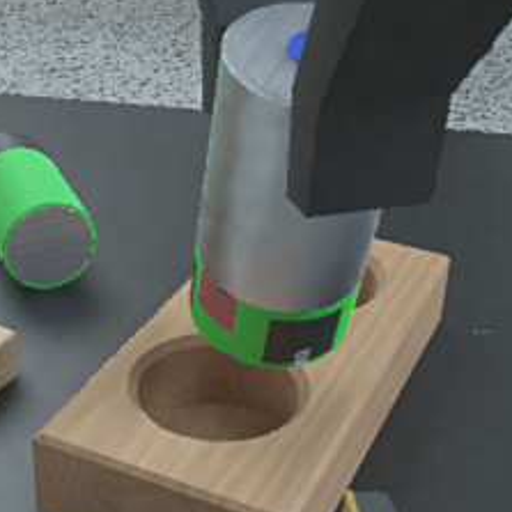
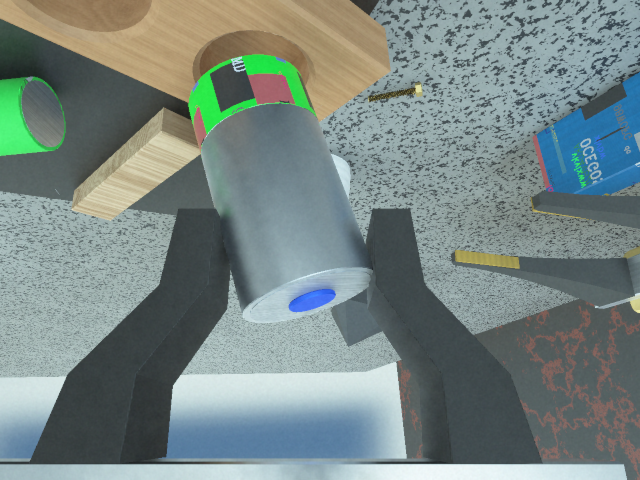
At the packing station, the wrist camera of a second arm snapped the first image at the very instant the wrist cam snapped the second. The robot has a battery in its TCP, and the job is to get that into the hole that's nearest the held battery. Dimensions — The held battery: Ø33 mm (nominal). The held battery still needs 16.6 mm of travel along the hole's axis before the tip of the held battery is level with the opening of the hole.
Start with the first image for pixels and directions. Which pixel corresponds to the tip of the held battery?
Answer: (268,308)
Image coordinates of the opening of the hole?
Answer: (218,383)
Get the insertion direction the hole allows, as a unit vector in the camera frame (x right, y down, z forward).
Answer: [-0.02, 0.86, 0.51]
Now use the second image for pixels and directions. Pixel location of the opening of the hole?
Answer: (255,78)
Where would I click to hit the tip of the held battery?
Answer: (247,98)
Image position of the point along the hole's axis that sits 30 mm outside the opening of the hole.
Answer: (255,159)
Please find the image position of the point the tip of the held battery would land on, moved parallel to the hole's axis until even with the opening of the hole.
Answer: (248,53)
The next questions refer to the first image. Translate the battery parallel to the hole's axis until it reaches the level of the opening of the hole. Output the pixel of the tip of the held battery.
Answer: (264,374)
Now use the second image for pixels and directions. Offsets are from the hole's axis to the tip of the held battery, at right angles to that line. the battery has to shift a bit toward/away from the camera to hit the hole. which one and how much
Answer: away, 10 mm
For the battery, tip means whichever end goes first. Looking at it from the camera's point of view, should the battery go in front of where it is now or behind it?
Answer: behind
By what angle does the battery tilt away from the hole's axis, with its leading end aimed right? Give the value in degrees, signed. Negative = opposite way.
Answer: -14.6
